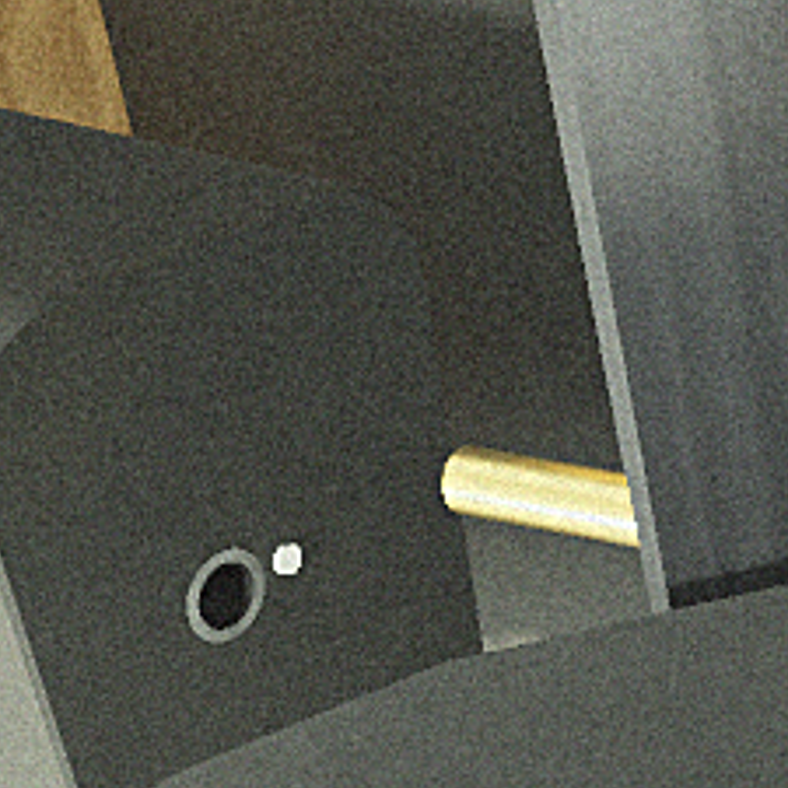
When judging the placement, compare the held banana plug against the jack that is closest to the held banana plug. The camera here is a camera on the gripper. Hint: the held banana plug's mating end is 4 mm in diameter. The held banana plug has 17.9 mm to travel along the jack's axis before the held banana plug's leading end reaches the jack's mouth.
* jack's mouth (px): (226,595)
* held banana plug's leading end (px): (456,477)
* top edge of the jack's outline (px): (237,561)
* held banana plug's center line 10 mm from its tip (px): (610,506)
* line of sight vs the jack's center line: 48°
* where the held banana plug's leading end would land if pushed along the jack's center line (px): (210,411)
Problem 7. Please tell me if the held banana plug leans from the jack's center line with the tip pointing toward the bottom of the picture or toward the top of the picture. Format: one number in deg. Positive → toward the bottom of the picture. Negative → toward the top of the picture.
+4
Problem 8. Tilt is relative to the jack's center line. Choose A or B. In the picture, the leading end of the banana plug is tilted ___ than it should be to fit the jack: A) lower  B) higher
A
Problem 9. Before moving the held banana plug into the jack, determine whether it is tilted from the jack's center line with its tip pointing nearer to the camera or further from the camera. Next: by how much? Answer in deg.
1° nearer
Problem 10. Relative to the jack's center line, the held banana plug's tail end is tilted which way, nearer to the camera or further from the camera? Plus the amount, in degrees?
1° further
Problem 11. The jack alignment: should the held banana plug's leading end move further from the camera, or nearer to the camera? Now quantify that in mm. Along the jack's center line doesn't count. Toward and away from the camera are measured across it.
5.9 mm further
